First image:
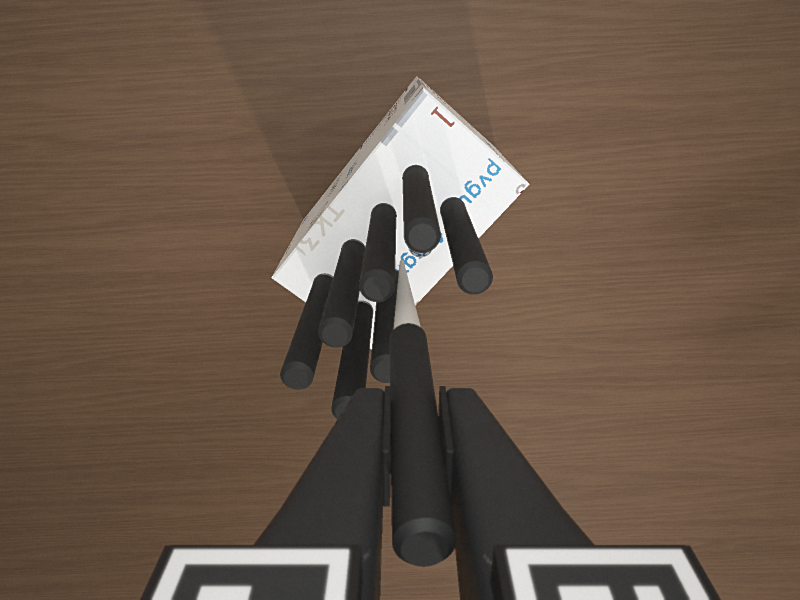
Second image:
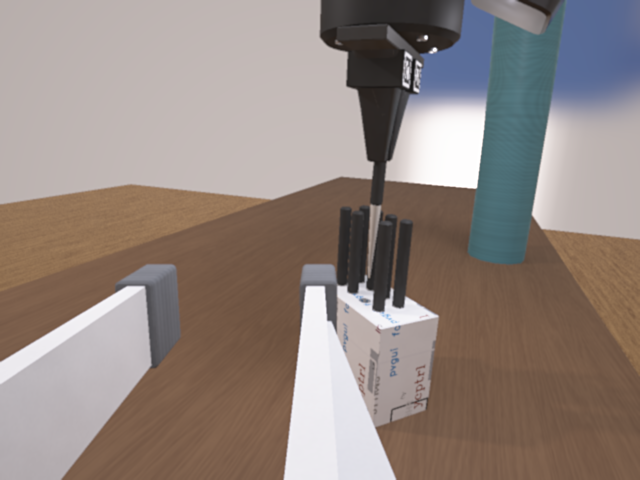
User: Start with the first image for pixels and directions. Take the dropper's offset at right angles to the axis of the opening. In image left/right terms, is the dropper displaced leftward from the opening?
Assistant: Yes

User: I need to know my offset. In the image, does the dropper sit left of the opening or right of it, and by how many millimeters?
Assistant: Left of it, 5.7 mm
